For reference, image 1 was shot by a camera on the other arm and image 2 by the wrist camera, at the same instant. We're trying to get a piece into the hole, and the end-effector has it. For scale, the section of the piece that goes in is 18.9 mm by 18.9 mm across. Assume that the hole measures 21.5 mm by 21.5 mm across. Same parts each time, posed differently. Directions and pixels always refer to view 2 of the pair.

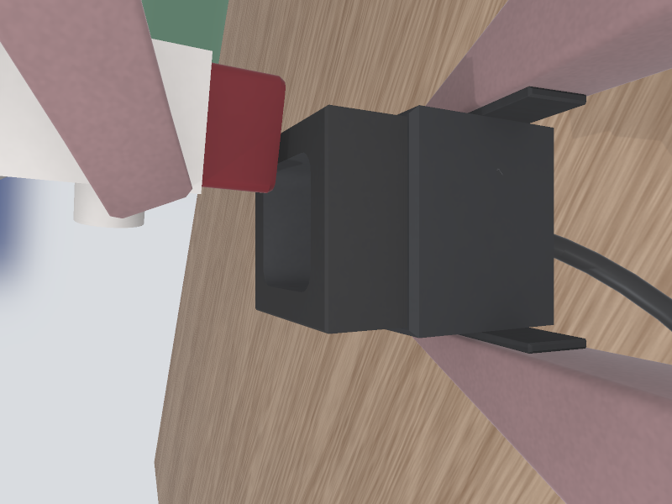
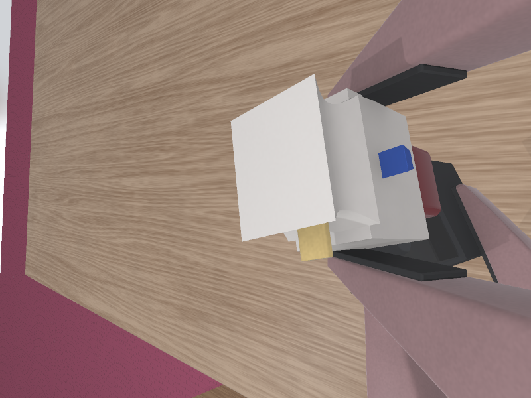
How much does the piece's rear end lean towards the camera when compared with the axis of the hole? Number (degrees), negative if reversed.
1
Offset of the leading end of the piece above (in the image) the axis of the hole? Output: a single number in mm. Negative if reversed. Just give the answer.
11.9
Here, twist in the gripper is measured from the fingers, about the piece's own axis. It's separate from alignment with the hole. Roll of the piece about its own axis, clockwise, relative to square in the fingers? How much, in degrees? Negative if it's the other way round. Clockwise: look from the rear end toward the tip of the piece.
-13
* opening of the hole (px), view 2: (370, 230)
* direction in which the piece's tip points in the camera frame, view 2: [0.71, 0.08, 0.70]

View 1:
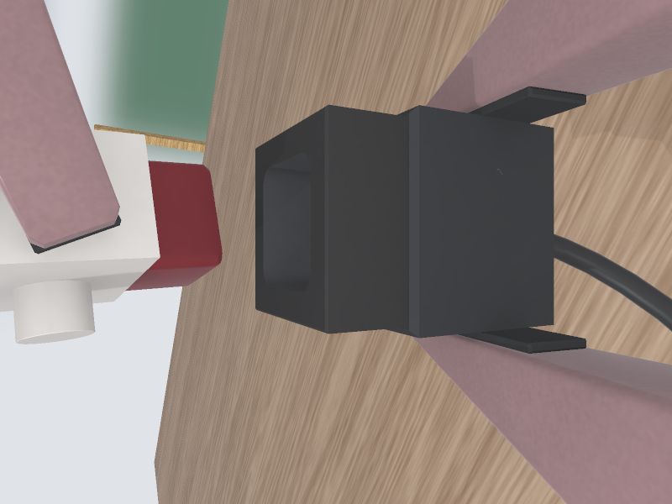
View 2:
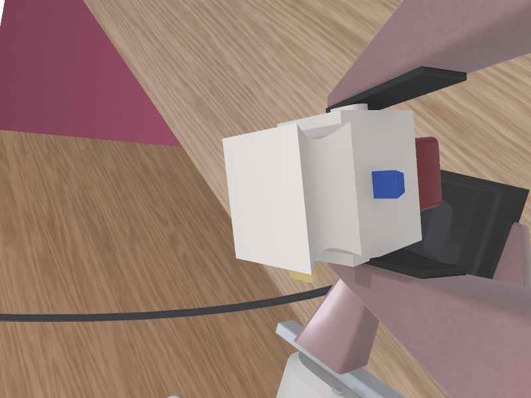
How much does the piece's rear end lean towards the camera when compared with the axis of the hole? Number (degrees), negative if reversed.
-5
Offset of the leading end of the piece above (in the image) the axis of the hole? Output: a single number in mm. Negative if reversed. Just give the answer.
16.3
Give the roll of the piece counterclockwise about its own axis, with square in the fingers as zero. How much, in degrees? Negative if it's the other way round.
0
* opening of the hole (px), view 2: (411, 227)
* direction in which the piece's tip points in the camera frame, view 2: [0.77, -0.14, 0.62]

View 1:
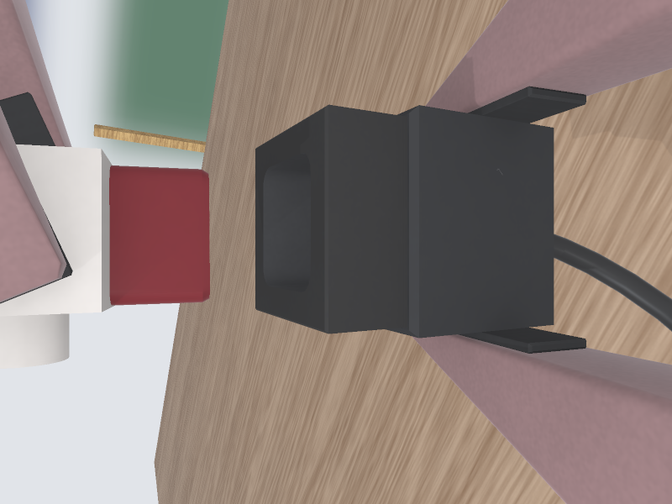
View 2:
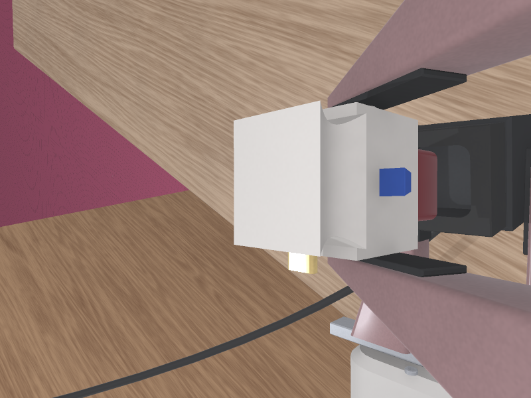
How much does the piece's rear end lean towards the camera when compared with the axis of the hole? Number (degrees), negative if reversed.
3
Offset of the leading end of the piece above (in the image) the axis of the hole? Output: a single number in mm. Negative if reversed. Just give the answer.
1.2
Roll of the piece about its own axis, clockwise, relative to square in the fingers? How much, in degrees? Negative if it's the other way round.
0
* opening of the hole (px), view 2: (433, 181)
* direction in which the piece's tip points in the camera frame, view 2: [0.73, 0.00, 0.69]

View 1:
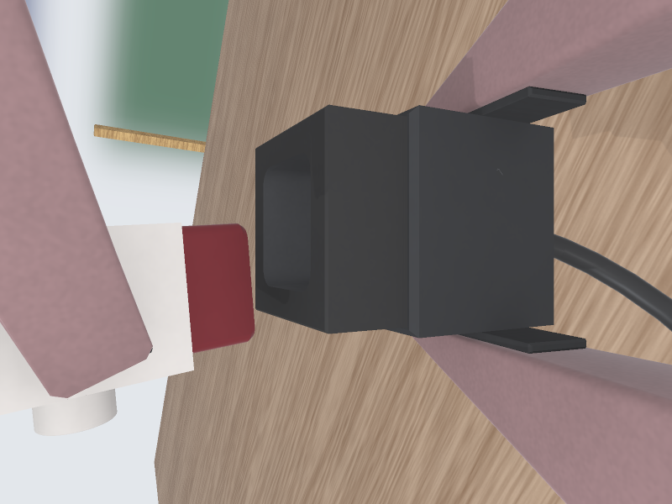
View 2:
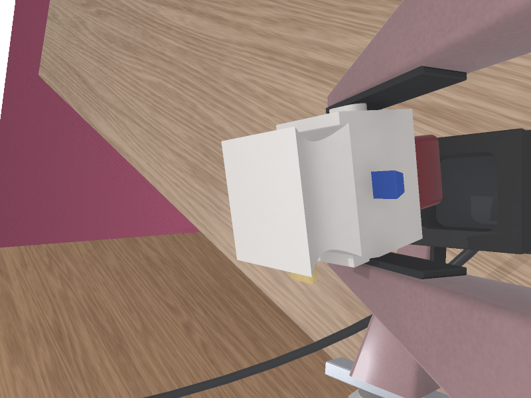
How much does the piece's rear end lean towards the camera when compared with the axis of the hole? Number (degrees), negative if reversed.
-4
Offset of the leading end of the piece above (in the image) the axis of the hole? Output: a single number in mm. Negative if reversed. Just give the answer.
5.2
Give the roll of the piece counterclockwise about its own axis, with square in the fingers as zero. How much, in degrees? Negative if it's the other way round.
0
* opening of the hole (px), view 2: (455, 192)
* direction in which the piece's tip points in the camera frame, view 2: [0.77, -0.16, 0.61]

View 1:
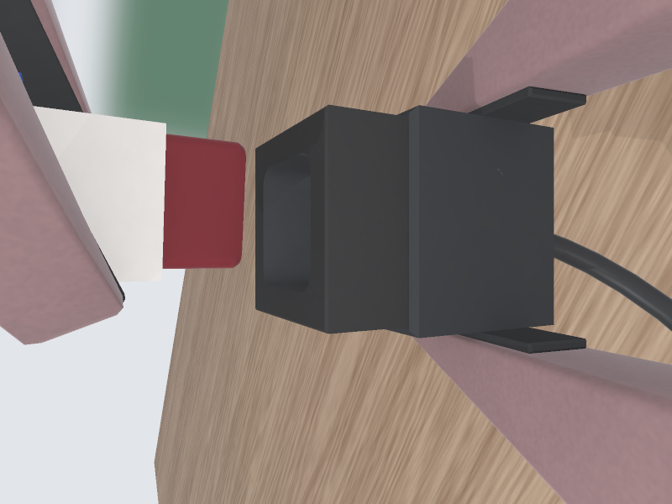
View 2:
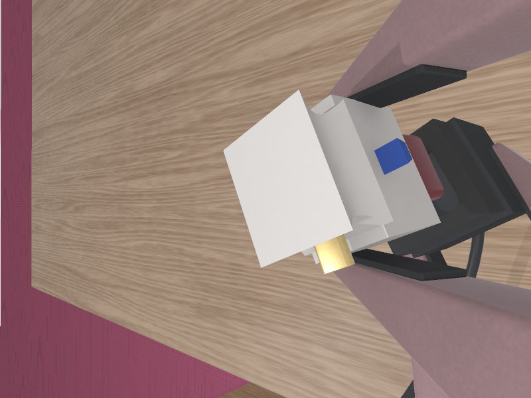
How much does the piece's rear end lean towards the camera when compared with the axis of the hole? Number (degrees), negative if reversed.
2
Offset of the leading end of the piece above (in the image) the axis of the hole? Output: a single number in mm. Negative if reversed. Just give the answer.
4.0
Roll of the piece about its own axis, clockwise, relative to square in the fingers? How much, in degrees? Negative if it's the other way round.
-22
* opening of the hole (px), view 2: (412, 191)
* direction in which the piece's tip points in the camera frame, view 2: [0.70, -0.06, 0.71]
